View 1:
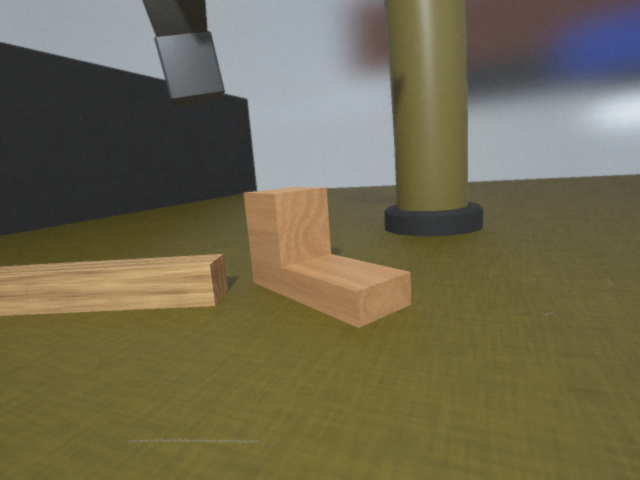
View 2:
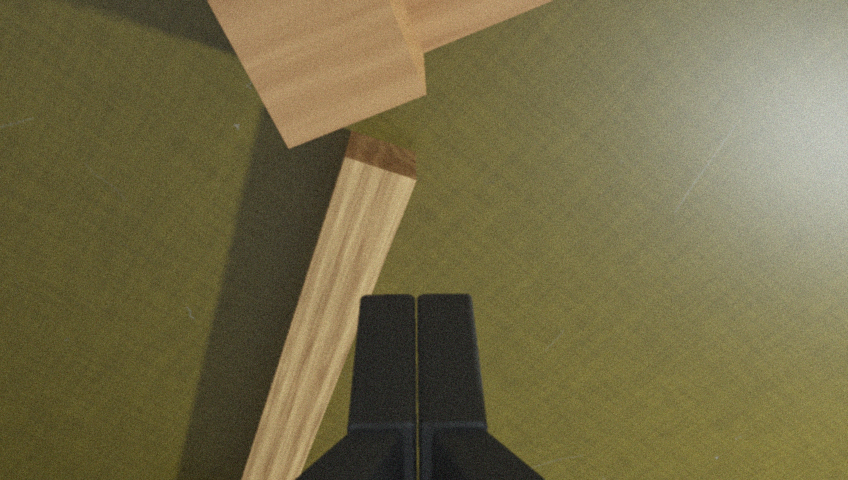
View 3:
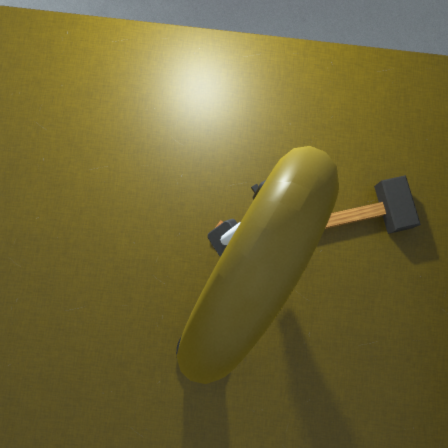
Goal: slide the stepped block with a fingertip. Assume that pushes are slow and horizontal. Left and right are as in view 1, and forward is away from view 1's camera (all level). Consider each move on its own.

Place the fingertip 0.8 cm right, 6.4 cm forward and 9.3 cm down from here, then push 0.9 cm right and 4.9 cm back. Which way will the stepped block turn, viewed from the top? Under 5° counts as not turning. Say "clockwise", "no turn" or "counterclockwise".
counterclockwise

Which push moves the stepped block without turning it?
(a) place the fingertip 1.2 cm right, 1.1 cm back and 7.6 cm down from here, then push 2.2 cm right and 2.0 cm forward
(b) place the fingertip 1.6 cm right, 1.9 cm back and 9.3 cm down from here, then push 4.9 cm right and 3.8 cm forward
(a)

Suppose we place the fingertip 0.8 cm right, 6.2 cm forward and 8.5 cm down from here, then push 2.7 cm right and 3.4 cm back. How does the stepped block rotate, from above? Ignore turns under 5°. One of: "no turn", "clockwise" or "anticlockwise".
no turn

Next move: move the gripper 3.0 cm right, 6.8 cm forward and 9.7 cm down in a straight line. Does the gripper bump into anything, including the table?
Yes.

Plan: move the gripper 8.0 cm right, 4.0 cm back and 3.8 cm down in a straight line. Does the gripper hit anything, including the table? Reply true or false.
false
